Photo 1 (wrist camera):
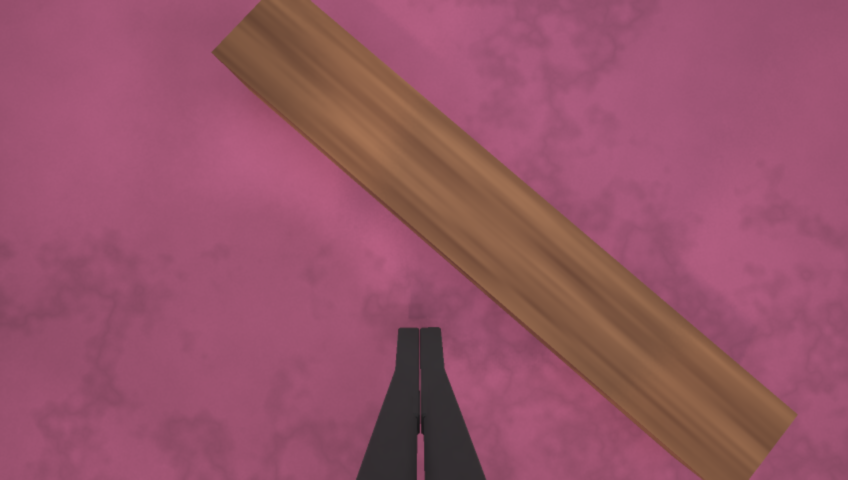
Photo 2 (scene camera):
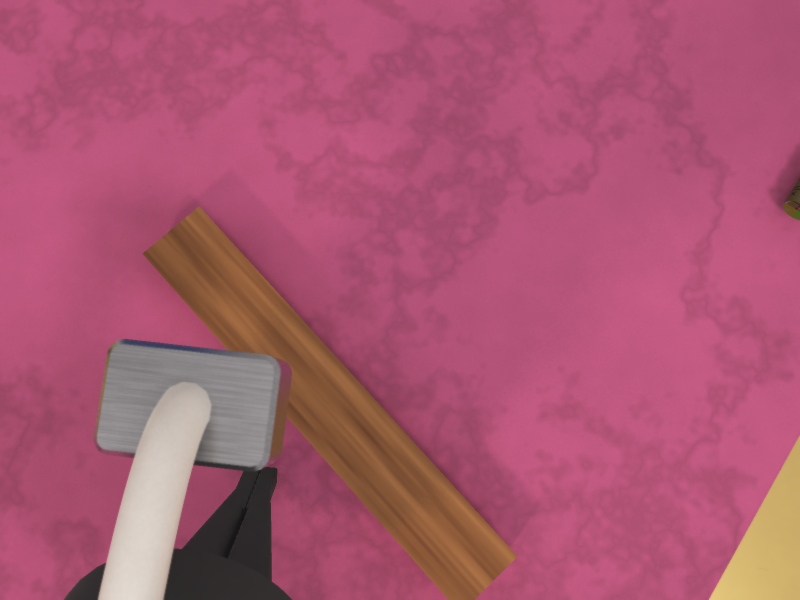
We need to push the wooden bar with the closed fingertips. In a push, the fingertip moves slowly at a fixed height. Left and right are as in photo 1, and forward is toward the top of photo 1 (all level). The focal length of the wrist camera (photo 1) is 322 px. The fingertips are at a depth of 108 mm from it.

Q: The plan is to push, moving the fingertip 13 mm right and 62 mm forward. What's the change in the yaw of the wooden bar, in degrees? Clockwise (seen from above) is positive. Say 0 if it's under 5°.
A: 18
